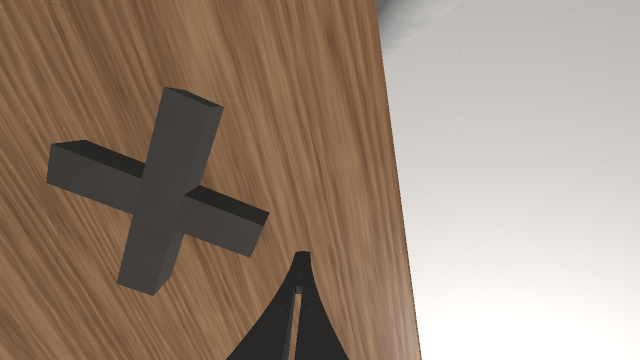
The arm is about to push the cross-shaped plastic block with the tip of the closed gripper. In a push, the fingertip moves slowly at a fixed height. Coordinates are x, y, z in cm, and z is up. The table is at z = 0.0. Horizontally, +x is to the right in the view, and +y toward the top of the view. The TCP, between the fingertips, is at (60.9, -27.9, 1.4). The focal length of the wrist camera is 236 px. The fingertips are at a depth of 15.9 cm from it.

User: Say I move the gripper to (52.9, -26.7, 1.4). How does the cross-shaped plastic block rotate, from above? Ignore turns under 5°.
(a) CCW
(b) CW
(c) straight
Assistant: b

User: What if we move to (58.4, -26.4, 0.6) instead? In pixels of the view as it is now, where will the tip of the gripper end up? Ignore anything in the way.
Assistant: (266, 228)

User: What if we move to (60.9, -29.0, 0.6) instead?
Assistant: (304, 260)

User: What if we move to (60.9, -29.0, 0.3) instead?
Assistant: (304, 258)
